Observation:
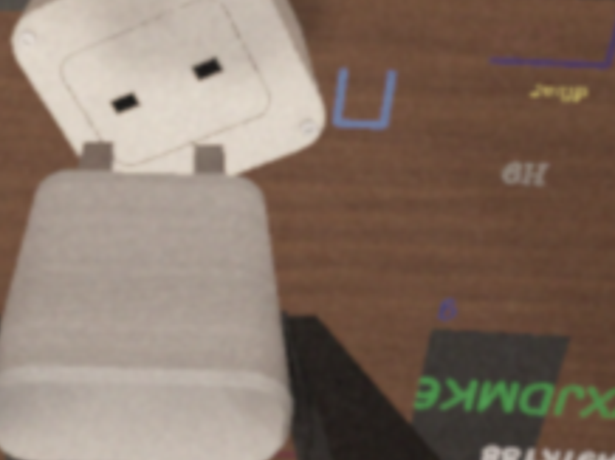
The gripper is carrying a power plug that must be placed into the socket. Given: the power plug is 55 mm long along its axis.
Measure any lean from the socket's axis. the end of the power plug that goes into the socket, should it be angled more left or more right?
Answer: right
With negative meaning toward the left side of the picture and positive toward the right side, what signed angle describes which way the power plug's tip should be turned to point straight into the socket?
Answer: +2°
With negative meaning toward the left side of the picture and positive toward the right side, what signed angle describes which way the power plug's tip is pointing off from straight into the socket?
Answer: -2°
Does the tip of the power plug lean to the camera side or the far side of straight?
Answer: It leans to the camera side, by 4°.
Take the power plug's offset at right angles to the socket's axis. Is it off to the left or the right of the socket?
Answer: left
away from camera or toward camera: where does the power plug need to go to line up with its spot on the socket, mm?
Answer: away from camera, 2 mm
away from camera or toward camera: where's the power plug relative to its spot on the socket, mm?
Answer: toward camera, 2 mm
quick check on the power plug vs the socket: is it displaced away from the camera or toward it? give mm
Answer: toward the camera, 2 mm
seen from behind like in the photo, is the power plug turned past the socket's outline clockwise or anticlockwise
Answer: clockwise
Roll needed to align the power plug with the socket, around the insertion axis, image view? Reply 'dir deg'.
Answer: ccw 28
